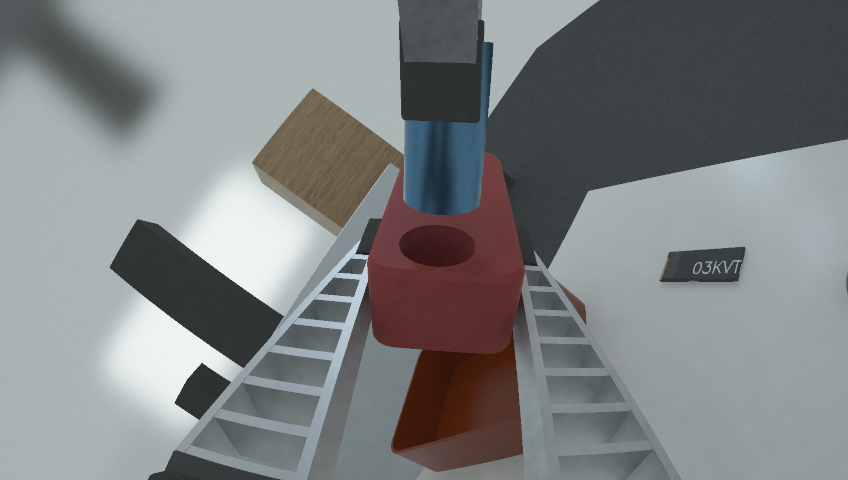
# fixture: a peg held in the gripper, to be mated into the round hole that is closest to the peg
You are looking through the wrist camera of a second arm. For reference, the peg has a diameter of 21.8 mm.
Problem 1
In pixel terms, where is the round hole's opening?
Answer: (437, 244)
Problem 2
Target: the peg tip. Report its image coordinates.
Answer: (441, 198)
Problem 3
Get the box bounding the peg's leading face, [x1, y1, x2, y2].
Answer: [403, 184, 479, 215]
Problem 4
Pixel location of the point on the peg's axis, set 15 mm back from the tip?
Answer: (444, 147)
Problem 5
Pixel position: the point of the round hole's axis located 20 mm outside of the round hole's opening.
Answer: (440, 179)
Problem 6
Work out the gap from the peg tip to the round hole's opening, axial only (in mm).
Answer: 11.9
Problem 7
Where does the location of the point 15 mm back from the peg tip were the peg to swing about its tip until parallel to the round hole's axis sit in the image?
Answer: (444, 148)
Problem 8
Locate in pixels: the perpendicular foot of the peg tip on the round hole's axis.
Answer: (439, 207)
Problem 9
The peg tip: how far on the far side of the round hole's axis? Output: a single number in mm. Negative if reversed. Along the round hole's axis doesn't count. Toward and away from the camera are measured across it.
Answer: +5.4
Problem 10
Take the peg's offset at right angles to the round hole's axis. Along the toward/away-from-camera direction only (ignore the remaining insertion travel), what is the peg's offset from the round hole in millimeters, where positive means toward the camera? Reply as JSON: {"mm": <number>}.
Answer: {"mm": -5.4}
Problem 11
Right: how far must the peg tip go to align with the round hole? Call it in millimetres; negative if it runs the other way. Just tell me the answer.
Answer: -0.6
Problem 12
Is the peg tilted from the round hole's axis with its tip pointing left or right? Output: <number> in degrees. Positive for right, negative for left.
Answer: -1
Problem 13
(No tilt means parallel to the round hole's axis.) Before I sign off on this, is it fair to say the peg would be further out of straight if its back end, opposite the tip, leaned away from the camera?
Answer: Yes
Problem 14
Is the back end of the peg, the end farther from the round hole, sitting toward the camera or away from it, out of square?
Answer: Away from it
